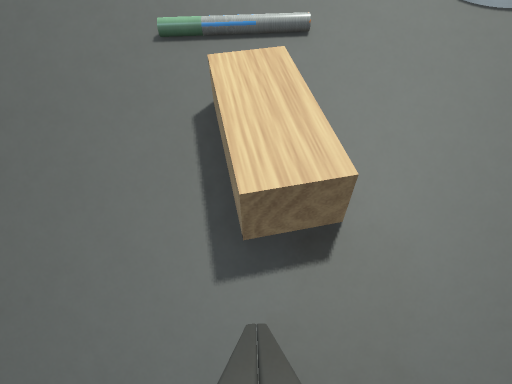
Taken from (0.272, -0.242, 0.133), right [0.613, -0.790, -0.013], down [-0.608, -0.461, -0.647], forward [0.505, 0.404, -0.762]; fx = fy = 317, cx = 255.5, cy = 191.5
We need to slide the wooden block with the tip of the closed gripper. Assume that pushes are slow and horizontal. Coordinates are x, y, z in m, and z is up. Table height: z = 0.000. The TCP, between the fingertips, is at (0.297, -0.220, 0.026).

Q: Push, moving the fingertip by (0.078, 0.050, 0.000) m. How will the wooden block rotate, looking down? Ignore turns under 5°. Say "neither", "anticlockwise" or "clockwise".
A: neither
